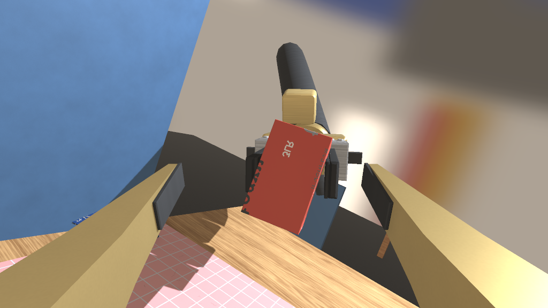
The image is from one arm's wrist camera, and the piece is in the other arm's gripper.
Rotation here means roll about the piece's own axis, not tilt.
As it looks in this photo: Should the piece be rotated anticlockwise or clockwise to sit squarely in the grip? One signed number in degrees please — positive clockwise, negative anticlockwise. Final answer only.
-16
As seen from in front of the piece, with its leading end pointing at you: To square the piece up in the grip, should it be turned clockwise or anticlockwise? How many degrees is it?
Anticlockwise, 16°
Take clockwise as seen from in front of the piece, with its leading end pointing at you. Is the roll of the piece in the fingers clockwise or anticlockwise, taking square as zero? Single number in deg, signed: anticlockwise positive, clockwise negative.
-16
